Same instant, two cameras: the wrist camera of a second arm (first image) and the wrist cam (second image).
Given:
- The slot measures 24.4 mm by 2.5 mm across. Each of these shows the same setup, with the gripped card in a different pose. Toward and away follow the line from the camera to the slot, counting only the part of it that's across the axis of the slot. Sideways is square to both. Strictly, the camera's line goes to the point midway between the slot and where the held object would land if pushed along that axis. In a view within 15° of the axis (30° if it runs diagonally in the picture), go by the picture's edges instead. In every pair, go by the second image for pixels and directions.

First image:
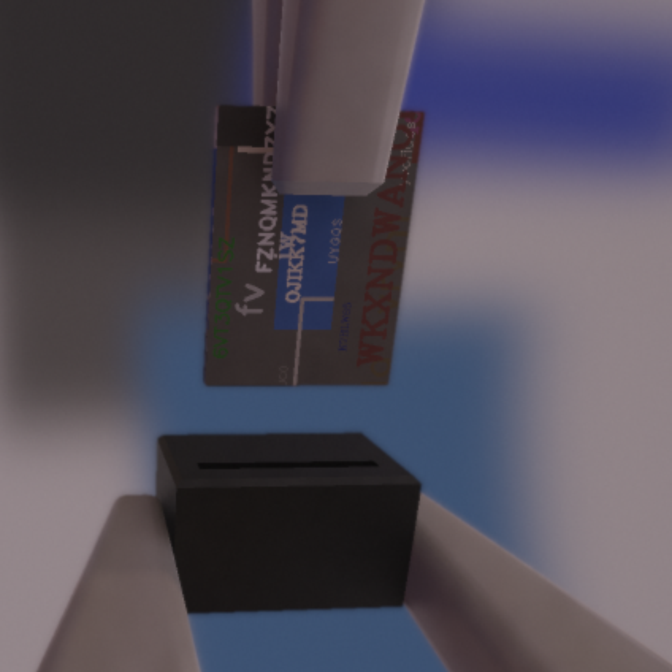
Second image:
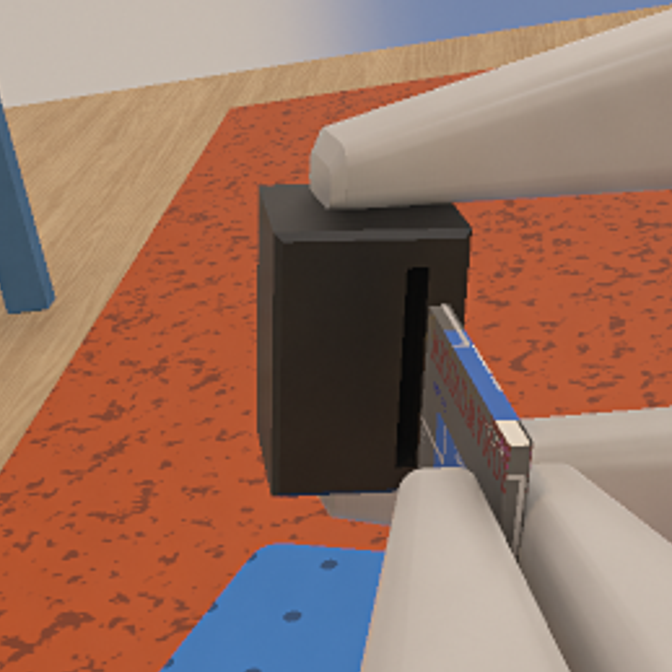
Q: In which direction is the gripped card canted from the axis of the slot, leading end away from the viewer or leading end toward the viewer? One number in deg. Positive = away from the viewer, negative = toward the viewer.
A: 0
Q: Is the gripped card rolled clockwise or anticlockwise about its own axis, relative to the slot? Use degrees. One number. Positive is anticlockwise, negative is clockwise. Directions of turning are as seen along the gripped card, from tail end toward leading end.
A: 0
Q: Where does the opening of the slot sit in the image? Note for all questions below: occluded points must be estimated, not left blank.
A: (411, 371)
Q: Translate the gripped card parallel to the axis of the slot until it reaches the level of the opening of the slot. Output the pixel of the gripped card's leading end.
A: (411, 371)

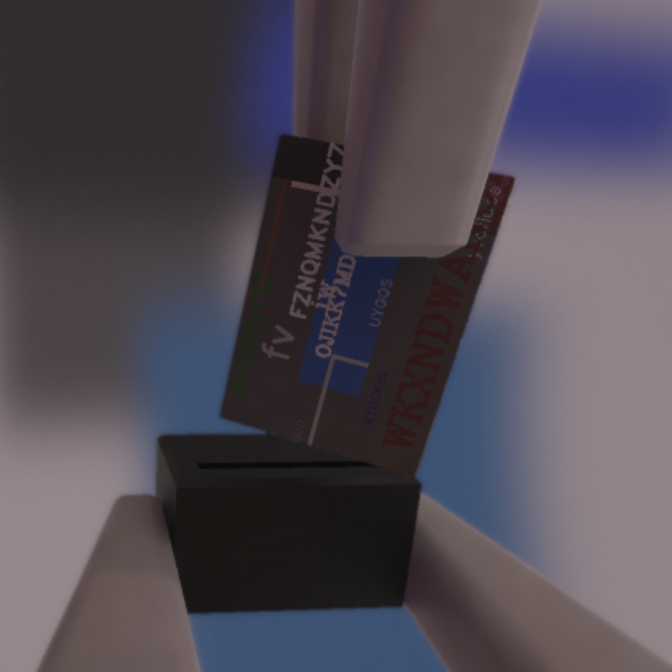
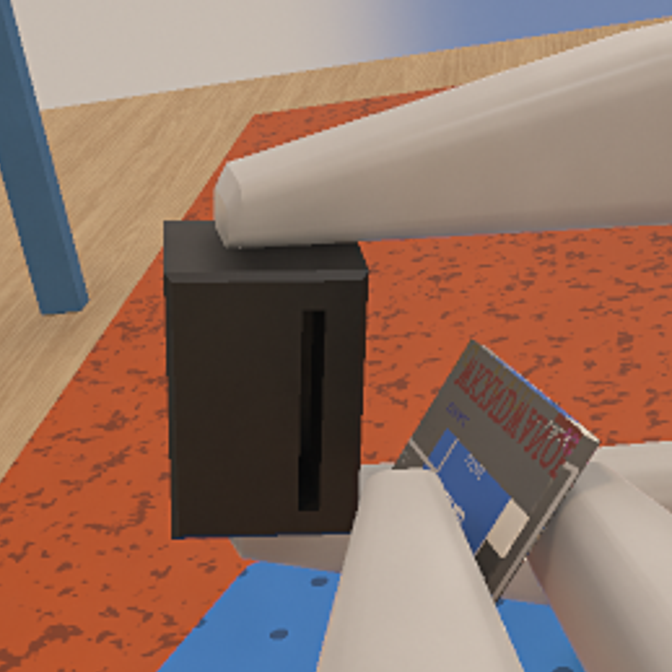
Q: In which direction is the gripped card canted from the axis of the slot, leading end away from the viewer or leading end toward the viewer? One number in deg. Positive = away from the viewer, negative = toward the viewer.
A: 6
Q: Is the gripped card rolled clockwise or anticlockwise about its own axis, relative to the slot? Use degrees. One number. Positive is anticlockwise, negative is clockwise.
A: -30
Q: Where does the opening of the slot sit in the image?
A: (311, 414)
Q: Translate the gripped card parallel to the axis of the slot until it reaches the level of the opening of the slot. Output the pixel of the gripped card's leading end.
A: (409, 414)

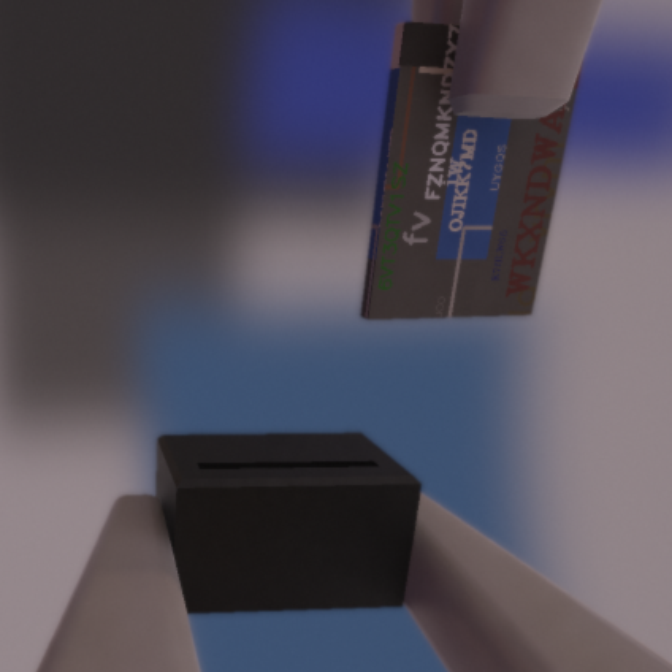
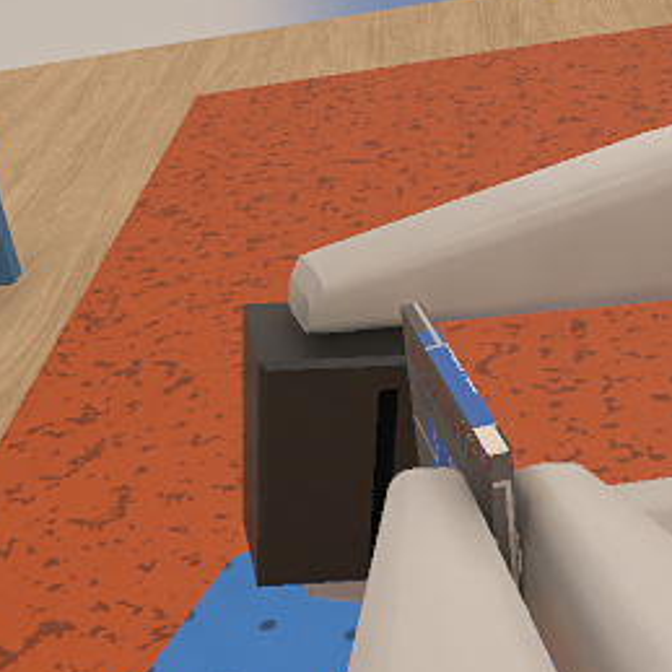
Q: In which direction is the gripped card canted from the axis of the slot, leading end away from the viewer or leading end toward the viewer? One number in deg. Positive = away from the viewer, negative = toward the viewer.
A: 0
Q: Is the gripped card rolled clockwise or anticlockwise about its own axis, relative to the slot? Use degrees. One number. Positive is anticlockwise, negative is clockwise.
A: 10
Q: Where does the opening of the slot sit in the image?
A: (383, 477)
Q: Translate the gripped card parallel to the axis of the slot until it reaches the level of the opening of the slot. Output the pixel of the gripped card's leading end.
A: (385, 334)

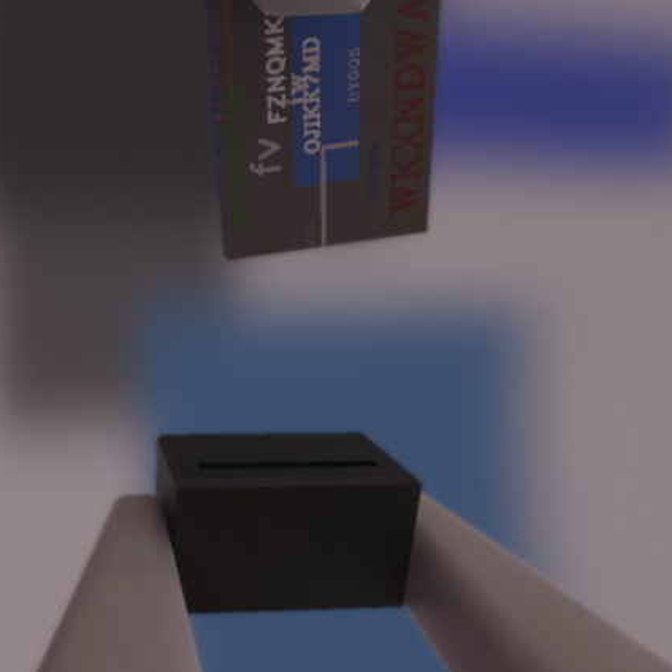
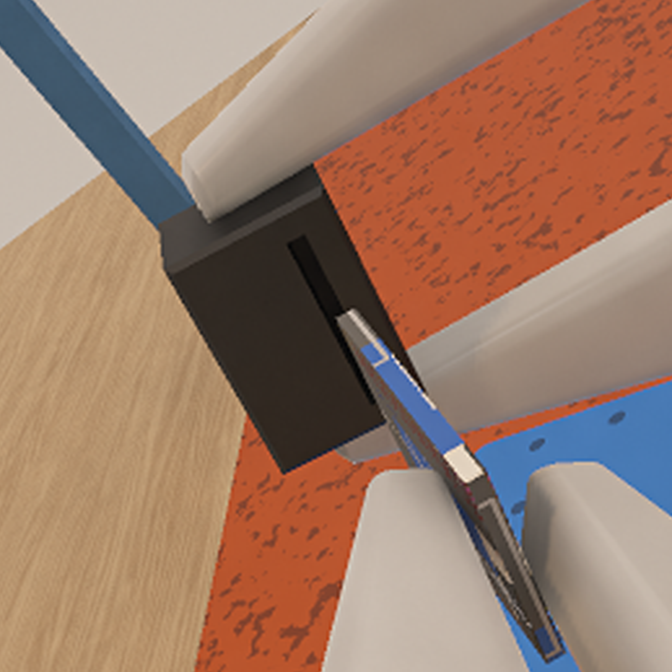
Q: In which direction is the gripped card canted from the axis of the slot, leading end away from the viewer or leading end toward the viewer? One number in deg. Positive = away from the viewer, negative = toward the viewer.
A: -8
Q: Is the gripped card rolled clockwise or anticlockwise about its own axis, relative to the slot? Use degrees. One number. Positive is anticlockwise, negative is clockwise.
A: -1
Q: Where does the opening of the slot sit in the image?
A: (339, 323)
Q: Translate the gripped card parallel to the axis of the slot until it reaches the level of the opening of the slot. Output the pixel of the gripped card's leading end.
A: (346, 306)

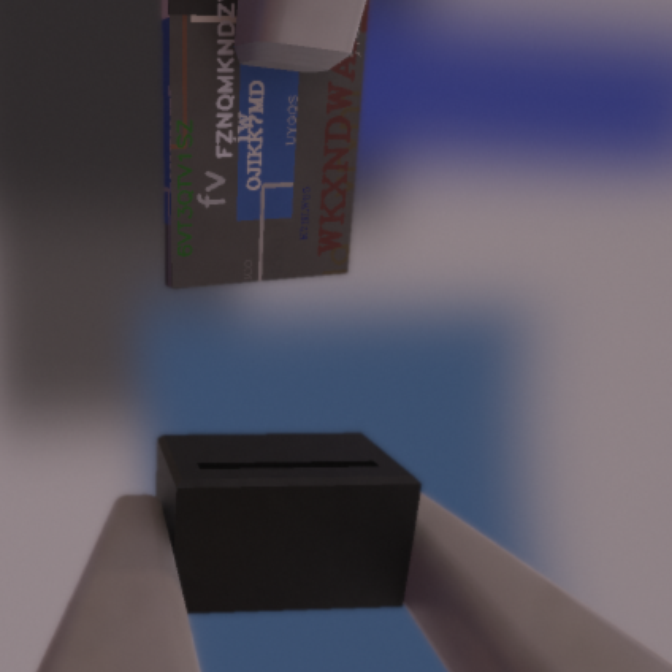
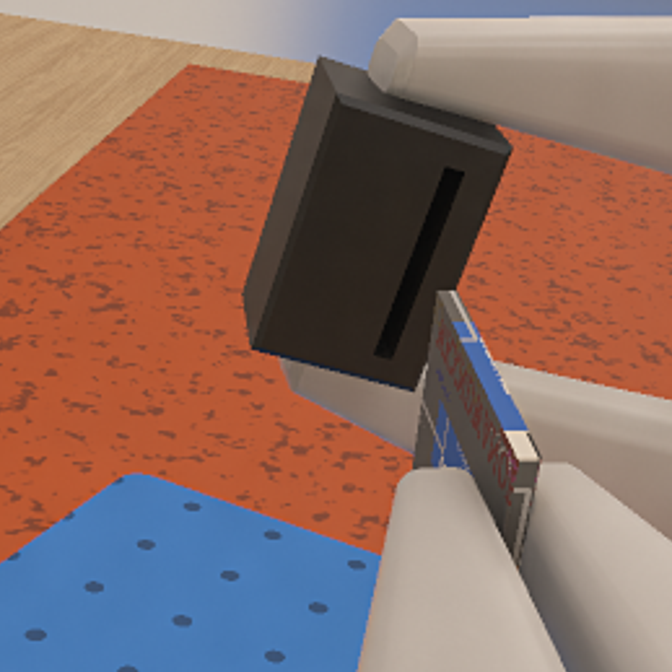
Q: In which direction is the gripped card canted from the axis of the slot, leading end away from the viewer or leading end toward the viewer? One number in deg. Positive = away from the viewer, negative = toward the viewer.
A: -4
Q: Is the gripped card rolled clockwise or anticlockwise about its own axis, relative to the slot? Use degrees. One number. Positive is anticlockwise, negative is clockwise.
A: 14
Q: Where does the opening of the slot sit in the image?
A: (417, 266)
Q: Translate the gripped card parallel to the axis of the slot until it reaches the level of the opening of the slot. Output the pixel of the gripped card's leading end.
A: (396, 308)

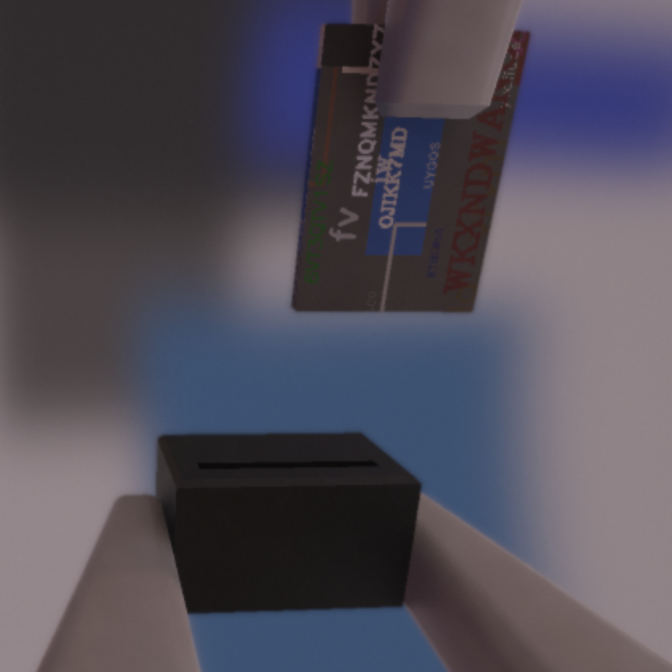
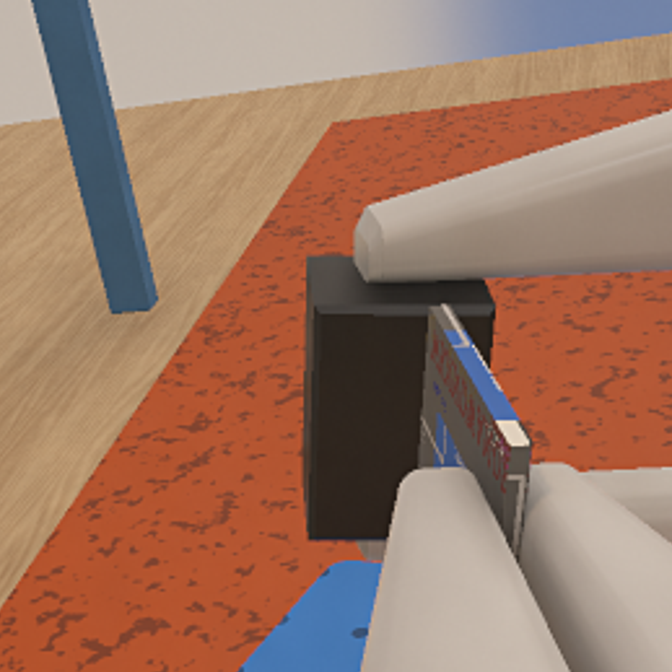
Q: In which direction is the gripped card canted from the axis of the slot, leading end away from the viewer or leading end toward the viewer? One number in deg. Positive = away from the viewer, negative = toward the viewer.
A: -2
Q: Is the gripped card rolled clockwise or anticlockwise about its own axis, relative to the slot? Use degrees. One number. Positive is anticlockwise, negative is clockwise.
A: 0
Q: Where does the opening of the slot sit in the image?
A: (438, 432)
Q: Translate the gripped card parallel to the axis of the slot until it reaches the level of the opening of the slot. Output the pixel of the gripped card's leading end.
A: (410, 342)
